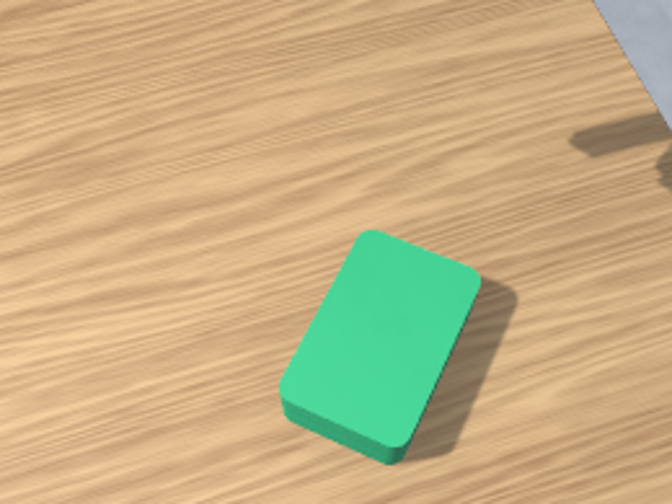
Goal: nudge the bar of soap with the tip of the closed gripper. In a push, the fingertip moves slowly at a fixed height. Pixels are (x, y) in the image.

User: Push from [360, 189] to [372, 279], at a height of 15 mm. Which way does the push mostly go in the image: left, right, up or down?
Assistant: down

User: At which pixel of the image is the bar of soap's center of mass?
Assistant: [380, 345]

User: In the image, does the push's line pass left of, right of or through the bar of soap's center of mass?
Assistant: Through it

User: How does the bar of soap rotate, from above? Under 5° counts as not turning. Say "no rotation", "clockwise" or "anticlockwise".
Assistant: no rotation
